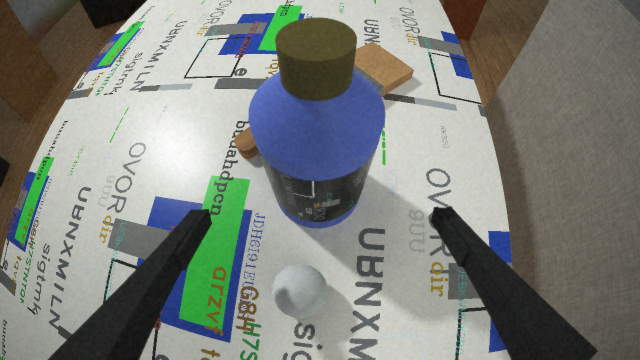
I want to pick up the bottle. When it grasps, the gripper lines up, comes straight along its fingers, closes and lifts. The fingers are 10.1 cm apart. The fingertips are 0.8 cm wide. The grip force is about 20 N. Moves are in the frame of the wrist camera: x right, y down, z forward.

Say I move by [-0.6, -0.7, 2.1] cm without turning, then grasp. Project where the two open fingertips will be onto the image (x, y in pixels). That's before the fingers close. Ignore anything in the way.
[215, 198] and [405, 197]

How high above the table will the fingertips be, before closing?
4.9 cm

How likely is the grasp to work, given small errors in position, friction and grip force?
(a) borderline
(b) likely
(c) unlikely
c

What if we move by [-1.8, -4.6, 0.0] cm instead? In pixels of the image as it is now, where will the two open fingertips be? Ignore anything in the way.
[179, 117] and [394, 111]

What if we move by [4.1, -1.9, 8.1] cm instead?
[308, 176] and [438, 175]

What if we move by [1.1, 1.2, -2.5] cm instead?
[212, 258] and [479, 250]
